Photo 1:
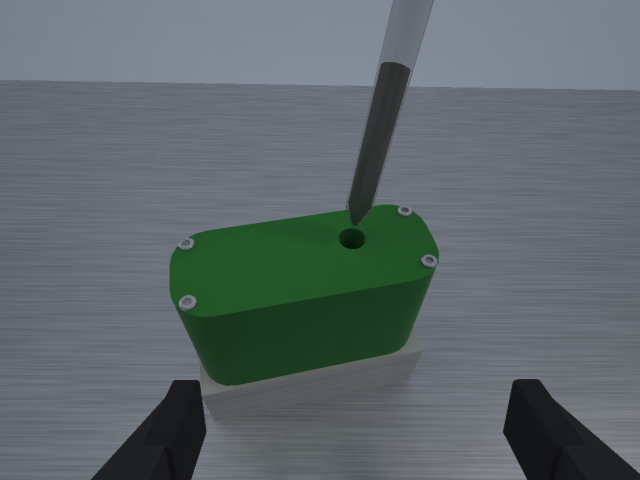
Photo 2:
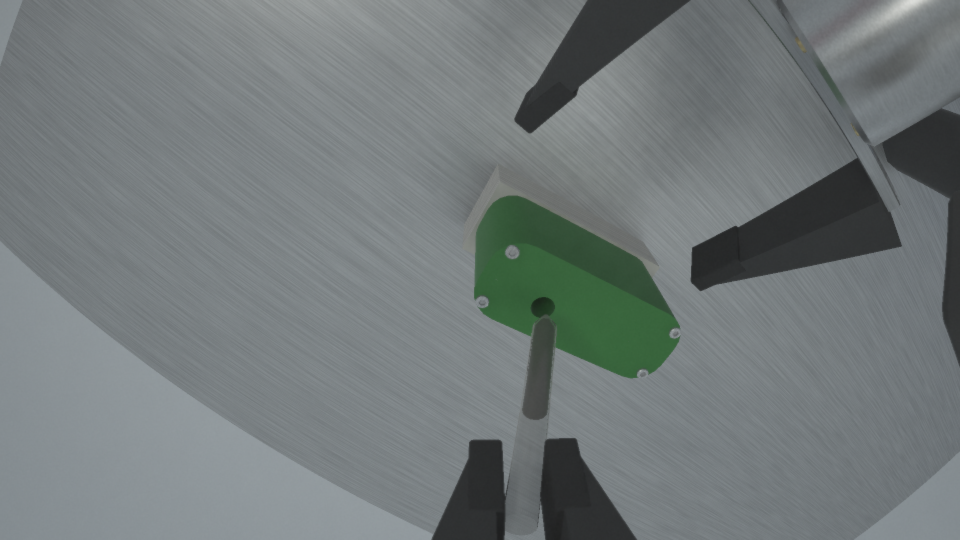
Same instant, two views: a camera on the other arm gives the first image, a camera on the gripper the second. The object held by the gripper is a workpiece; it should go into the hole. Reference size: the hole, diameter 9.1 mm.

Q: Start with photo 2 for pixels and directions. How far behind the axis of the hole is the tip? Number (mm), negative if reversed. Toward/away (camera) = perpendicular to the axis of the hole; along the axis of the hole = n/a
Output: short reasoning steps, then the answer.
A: Photo 2: tip at (546, 316), hole at (542, 307)
Photo 1: tip at (354, 225), hole at (352, 238)
Let g be the gap along the axis, d the offset away from photo 2's camera, and s the offset to the right in photo 2
s ≈ 0.5 mm
In photo 2 it looks 3.5 mm out along the axis: 0.52 g + 0.85 d = 3.5
In photo 1 it looks 0.2 mm across the axis (right is positive): -0.88 d - 0.48 s = 0.2
Solving: g = 7.5 mm, d = -0.5 mm
Answer: -0.5

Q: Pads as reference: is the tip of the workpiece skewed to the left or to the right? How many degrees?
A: Right, 9 deg

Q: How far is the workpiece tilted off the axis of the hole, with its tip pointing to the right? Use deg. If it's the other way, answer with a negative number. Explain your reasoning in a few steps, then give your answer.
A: Tip at (546, 316)
50 mm back along its center line: (534, 410)
If it were straight, that would be at (563, 411)
The difference has a component of 28.4 px to the left
At about 3.58 px/mm, that's 28.4 / 3.58 = 7.9 mm
Its rear end leans asin(7.9 / 50) = 9° that way, so its tip points to the right
Answer: 9
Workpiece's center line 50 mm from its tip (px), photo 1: (395, 68)
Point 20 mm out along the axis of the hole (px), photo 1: (357, 194)
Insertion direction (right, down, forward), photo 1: [-0.02, 0.64, 0.76]
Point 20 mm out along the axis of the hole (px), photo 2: (548, 338)
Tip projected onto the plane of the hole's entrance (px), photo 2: (543, 306)
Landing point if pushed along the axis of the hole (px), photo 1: (352, 240)
